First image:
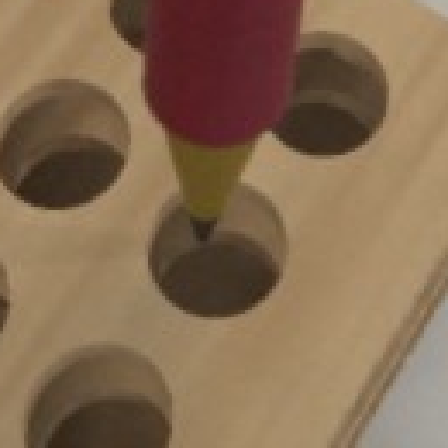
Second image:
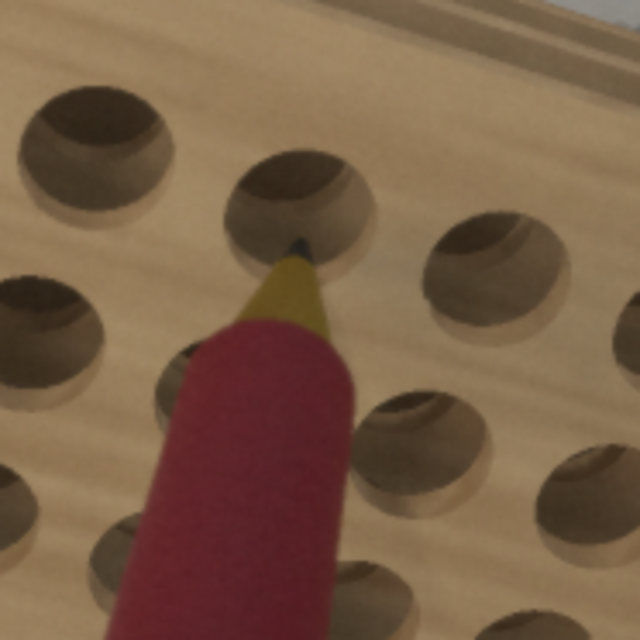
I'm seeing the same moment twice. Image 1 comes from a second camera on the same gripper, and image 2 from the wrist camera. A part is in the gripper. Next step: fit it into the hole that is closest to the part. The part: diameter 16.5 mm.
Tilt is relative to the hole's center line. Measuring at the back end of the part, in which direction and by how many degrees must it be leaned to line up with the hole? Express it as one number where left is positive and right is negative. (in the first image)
+4°
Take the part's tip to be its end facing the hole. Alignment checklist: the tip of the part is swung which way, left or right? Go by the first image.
left
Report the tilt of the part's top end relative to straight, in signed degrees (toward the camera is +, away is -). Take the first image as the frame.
-10°
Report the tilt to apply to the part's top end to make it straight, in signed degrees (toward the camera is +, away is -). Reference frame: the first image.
+10°
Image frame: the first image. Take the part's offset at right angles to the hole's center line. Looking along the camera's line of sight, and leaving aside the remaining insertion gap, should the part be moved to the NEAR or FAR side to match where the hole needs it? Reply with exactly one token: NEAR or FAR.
NEAR
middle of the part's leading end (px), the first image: [202, 237]
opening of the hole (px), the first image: [217, 246]
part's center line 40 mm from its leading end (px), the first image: [220, 43]
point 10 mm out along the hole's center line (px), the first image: [216, 217]
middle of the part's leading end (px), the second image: [301, 244]
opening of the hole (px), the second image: [300, 220]
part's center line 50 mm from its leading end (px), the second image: [246, 502]
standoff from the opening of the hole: 1.9 mm
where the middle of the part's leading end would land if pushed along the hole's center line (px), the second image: [300, 236]
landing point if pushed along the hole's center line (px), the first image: [202, 242]
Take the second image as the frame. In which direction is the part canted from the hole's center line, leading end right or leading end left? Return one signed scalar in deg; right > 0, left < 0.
10
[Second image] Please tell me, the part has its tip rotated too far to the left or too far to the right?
Too far to the right.
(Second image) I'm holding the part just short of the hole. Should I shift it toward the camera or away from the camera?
I should shift it toward the camera.
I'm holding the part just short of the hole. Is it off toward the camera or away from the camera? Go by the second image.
It's off away from the camera.
